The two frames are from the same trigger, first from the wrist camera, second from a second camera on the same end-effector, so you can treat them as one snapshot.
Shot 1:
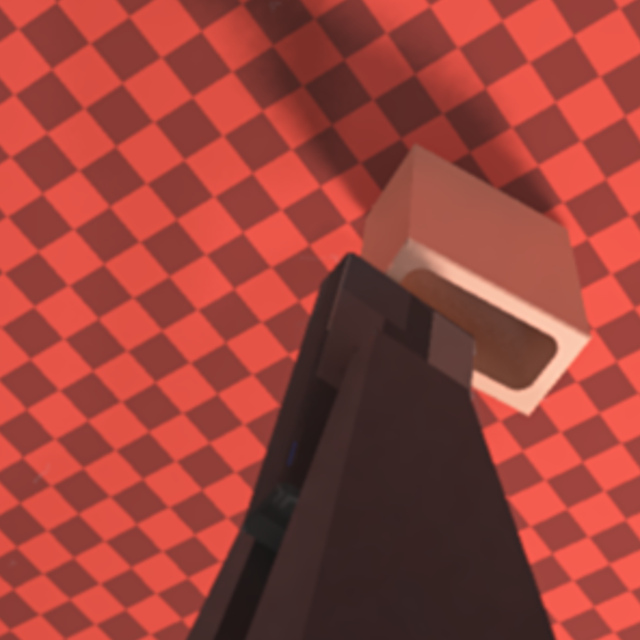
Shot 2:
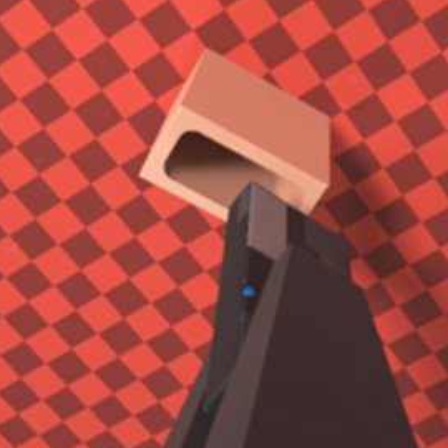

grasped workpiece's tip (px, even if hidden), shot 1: (398, 311)
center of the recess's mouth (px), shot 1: (470, 330)
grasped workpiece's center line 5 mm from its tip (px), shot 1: (394, 329)
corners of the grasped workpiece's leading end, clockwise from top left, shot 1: (350, 251), (473, 338), (443, 369), (322, 285)
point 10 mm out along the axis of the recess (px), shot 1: (471, 368)
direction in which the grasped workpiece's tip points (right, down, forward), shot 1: [0.09, -0.35, 0.93]
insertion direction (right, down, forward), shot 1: [0.04, -0.38, 0.92]
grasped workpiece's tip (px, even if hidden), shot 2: (288, 225)
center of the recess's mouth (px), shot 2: (233, 181)
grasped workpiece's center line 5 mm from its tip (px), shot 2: (288, 239)
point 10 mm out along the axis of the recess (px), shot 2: (227, 206)
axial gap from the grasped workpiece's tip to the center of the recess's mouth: 5.3 mm
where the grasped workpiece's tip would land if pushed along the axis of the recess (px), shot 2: (290, 211)
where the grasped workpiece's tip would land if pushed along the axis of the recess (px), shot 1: (399, 293)

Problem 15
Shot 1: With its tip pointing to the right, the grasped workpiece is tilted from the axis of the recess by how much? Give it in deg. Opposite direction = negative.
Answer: 2.8

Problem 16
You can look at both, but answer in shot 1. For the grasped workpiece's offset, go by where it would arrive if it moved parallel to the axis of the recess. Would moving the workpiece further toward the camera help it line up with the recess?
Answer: No

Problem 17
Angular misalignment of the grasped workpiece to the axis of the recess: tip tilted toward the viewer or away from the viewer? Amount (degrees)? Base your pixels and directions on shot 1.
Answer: away, 1.8°

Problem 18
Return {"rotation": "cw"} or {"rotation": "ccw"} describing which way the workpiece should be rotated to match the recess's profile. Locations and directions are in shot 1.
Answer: {"rotation": "ccw"}

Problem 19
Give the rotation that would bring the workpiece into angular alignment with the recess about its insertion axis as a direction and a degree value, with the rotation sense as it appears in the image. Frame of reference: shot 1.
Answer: anticlockwise 6.1 deg

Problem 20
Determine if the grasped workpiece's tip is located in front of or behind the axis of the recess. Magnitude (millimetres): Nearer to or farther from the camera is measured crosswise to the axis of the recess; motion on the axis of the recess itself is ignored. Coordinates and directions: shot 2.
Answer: behind, 4.8 mm

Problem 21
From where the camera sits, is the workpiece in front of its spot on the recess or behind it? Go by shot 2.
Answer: behind
